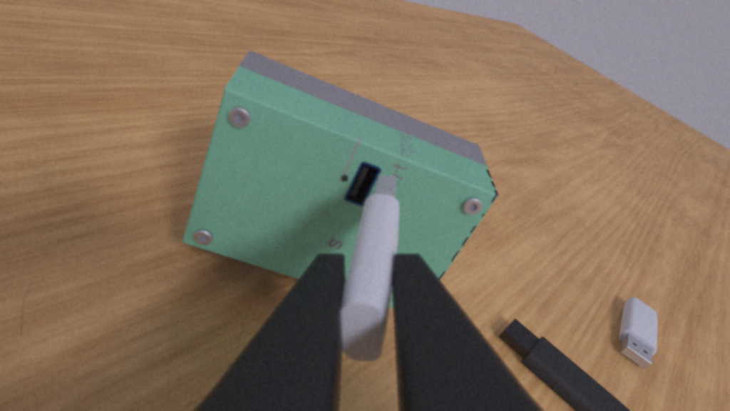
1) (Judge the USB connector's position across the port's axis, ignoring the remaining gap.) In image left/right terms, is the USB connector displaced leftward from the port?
No

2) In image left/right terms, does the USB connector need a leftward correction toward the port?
Yes

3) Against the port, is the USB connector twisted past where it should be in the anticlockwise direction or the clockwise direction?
anticlockwise

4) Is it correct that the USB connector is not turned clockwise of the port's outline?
Yes

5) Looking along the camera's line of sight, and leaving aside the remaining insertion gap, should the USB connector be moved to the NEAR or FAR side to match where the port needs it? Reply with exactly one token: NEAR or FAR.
FAR

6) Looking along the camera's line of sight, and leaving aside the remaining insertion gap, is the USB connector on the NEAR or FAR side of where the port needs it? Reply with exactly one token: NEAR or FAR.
NEAR

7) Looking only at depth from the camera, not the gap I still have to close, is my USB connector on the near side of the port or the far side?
It's on the near side.

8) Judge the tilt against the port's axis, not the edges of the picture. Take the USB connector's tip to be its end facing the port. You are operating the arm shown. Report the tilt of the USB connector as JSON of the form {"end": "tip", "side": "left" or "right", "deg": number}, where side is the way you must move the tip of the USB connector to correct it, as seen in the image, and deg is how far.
{"end": "tip", "side": "left", "deg": 7.1}
